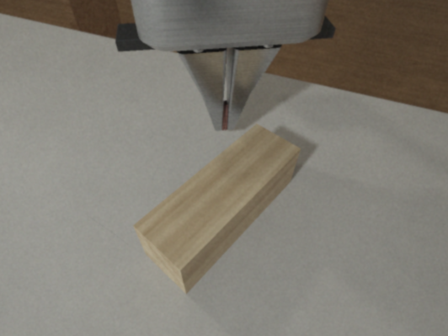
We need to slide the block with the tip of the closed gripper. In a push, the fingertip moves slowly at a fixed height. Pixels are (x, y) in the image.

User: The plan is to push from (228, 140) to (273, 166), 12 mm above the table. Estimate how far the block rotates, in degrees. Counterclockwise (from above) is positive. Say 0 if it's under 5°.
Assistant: -25
